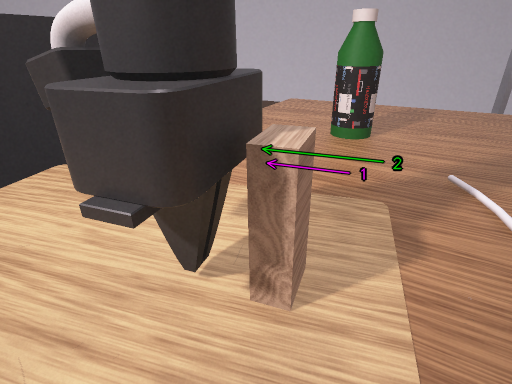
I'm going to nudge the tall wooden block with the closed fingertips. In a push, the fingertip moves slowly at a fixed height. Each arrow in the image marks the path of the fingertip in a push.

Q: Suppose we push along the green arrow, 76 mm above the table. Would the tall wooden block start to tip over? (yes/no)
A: yes
